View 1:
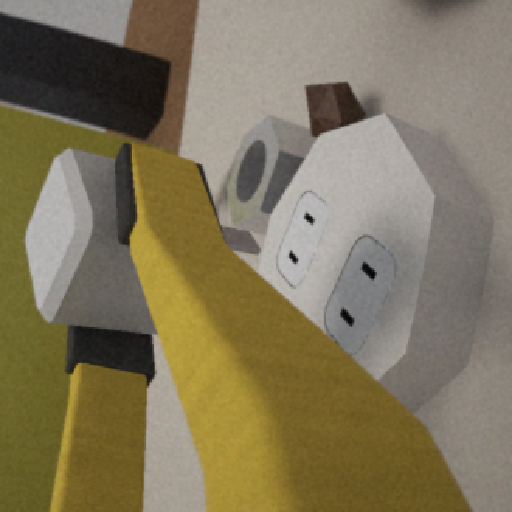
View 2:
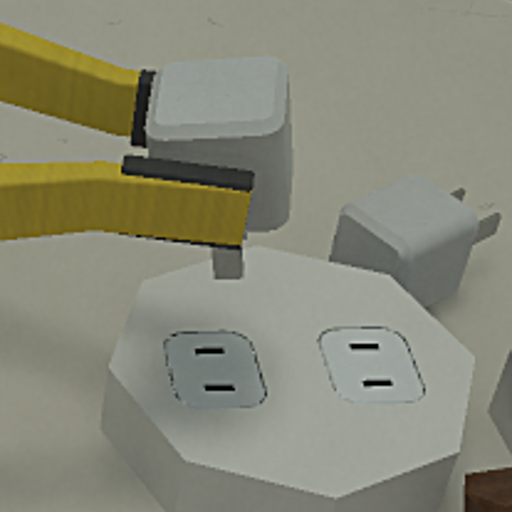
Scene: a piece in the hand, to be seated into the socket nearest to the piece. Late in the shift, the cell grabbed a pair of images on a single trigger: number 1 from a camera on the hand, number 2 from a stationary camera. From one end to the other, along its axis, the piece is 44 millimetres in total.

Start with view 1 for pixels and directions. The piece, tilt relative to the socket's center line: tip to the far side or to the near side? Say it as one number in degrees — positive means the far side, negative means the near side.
13
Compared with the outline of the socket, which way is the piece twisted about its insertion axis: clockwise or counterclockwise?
It's twisted clockwise.
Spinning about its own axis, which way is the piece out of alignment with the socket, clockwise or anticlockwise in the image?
It's out clockwise.
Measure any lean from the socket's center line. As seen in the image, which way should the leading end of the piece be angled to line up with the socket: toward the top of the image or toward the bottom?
bottom
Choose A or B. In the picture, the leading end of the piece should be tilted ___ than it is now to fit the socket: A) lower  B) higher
A
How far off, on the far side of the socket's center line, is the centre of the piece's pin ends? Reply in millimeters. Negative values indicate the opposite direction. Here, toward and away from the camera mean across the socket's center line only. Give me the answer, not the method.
-1.1
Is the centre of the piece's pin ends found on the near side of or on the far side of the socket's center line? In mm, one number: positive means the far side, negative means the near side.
-1.1
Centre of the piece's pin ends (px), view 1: (240, 265)
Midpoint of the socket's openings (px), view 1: (357, 294)
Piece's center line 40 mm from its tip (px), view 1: (68, 235)
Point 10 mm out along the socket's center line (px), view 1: (324, 285)
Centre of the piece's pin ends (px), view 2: (231, 258)
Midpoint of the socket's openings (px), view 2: (214, 369)
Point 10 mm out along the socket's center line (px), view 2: (220, 336)
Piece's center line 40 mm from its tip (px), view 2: (217, 107)
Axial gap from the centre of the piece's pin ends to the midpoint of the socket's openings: 32.8 mm
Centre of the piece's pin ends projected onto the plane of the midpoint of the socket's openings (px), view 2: (209, 369)
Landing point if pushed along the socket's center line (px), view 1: (360, 296)
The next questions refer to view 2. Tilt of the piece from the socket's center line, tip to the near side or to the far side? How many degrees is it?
Far side, 5 degrees
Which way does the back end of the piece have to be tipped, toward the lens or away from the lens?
Away from the lens
